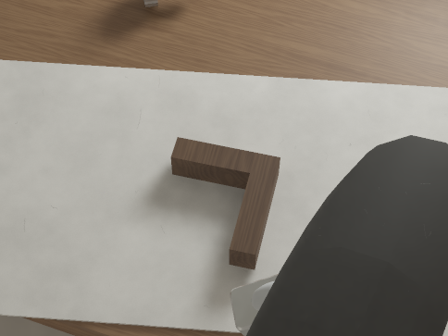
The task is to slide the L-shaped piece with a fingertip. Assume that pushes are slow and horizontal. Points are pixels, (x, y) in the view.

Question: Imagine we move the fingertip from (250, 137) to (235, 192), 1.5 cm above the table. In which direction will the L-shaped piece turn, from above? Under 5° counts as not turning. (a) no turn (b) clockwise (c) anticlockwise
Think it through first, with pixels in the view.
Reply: In the view, it goes mostly down.
The center of mass is at (237, 190).
The push's line passes through the center of mass.
Pushing down, through the center of mass, slides it with almost no turn.
Answer: a
